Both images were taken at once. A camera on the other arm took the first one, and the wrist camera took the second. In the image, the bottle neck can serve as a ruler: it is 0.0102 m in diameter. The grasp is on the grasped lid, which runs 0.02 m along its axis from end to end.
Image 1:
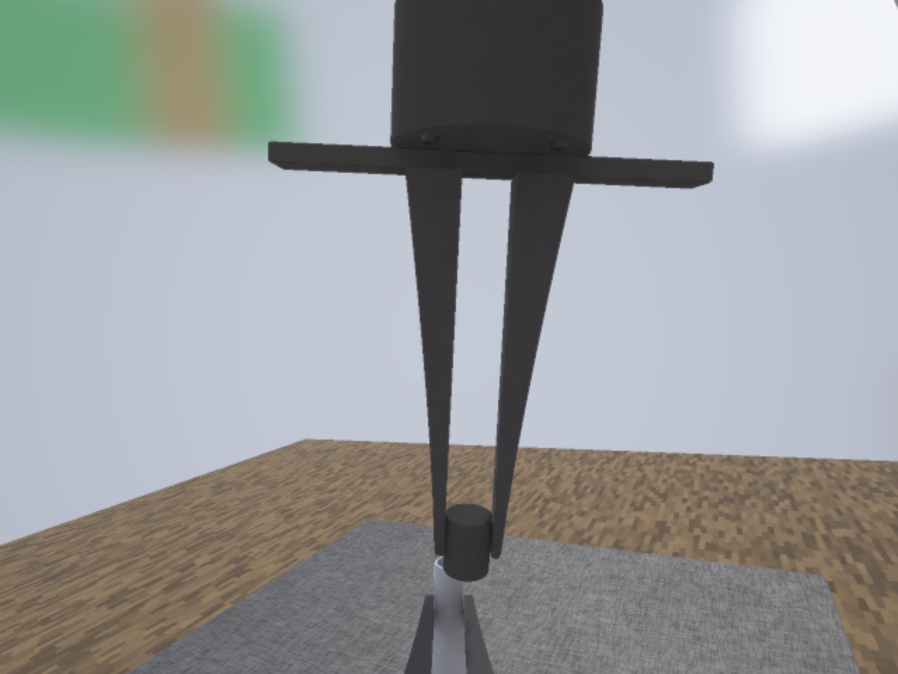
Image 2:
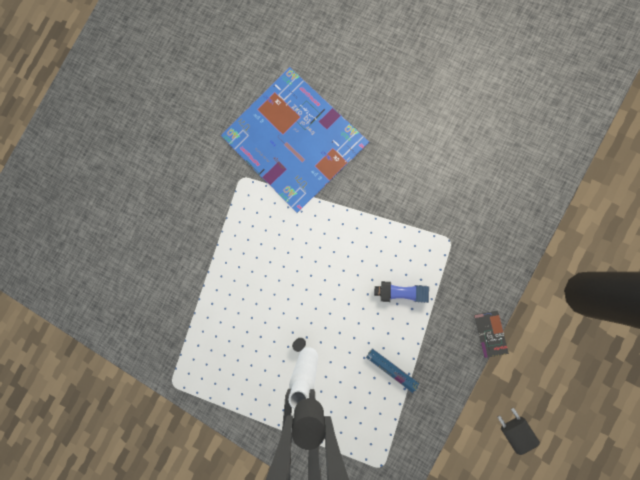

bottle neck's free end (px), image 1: [448, 562]
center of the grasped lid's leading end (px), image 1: [465, 568]
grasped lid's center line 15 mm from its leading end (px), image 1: [468, 527]
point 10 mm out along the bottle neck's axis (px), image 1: [448, 534]
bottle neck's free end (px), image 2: [298, 399]
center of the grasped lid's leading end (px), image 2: [308, 412]
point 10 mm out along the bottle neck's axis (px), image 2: [296, 406]
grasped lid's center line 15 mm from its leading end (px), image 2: [308, 428]
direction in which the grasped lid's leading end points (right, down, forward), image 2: [-0.02, -0.02, 1.00]
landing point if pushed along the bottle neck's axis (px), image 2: [309, 412]
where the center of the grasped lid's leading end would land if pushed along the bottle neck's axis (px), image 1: [465, 571]

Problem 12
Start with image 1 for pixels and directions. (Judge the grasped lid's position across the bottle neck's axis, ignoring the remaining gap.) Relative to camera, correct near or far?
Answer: Far

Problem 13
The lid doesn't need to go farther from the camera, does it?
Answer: Yes, it does.

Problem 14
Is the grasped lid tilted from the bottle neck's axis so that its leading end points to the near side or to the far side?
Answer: far side

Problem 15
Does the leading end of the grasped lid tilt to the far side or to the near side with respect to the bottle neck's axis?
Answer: far side

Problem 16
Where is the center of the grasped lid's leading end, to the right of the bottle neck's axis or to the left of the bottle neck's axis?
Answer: right

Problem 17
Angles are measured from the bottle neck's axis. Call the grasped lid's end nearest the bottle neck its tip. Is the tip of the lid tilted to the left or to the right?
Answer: The tip is tilted to the left.

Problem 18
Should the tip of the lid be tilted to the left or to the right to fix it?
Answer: The tip should be tilted to the right.

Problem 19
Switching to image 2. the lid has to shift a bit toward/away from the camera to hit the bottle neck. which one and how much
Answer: toward, 5.0 mm

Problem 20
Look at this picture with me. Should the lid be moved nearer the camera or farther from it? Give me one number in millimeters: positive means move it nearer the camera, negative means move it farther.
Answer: +5.0 mm
